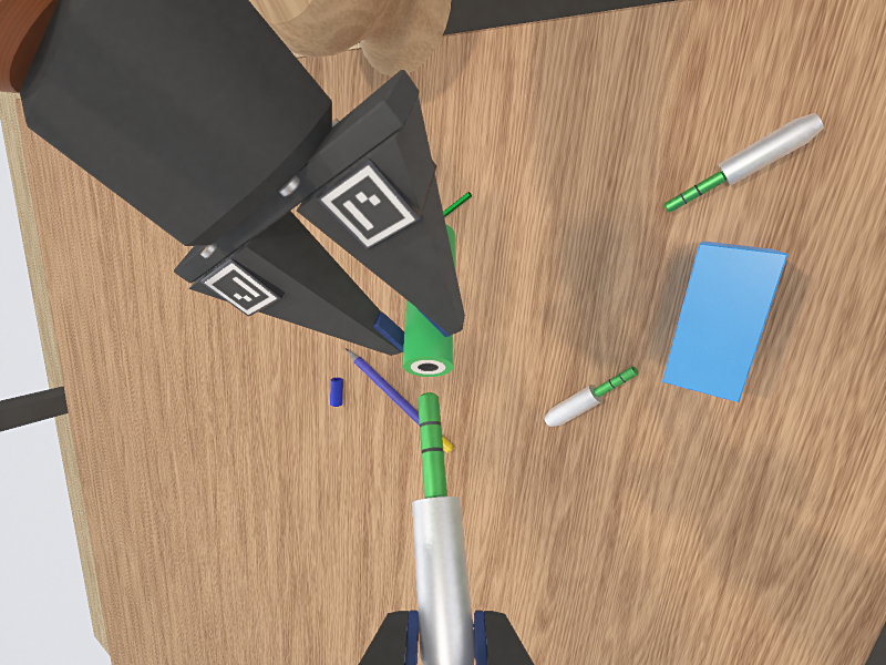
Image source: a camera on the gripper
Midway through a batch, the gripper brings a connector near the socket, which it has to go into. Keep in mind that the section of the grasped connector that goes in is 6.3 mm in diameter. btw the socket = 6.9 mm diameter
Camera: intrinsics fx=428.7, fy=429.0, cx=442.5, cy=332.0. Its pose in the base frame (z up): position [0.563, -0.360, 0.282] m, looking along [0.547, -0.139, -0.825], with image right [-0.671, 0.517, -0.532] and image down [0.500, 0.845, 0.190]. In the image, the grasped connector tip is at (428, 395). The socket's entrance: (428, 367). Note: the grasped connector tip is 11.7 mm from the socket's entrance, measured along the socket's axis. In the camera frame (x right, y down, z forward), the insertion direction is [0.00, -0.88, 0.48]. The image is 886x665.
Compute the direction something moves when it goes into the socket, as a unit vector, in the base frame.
[-0.18, -0.81, -0.56]
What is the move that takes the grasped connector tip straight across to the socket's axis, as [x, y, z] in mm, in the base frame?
[4.5, 1.4, -3.5]
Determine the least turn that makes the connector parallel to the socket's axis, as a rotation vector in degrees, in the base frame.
[4, 1, -3]
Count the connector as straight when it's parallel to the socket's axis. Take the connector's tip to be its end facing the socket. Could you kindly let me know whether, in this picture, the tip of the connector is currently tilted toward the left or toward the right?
The tip is tilted toward the left.
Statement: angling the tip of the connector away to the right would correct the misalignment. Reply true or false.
true
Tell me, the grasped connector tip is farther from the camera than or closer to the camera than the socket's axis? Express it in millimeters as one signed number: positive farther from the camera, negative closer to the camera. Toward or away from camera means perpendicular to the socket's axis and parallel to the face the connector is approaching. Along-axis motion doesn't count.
-5.9
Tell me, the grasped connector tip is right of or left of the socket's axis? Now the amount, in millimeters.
Right, 0.2 mm
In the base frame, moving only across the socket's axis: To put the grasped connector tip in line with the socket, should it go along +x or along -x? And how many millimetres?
+x, 4.5 mm
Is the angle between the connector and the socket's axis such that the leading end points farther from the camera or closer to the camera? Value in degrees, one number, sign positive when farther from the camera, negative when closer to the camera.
0
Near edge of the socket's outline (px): (428, 362)
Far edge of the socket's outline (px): (428, 371)
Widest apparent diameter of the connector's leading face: 15 px
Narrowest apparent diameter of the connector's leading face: 5 px
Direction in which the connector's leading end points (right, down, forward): [-0.09, -0.88, 0.47]
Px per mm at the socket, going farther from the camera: 1.2
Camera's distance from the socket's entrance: 14.1 cm
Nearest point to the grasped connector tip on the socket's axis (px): (427, 401)
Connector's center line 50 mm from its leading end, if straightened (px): (424, 587)
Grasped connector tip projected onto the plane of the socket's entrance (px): (428, 359)
